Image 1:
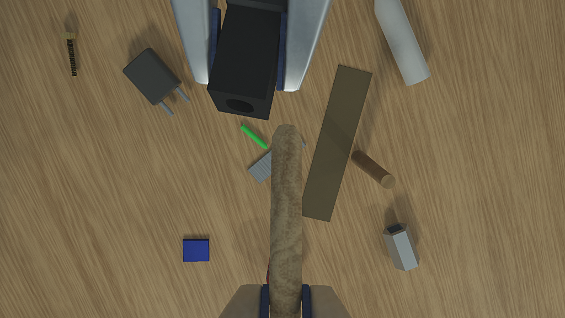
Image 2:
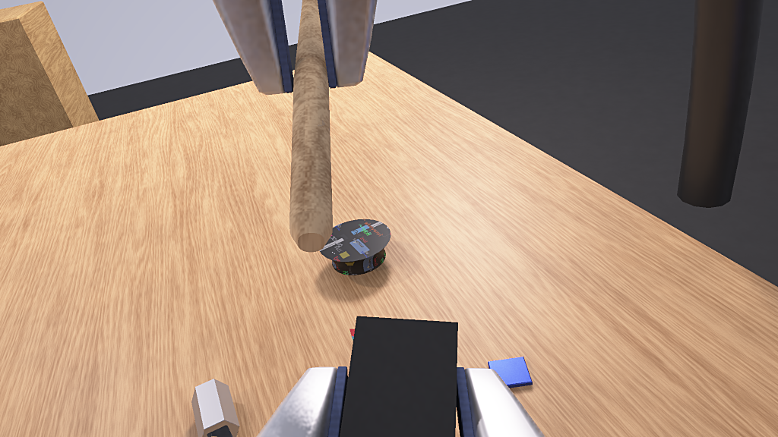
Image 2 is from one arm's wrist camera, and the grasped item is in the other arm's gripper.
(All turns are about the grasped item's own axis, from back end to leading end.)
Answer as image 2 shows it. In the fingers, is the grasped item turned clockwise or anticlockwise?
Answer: Clockwise
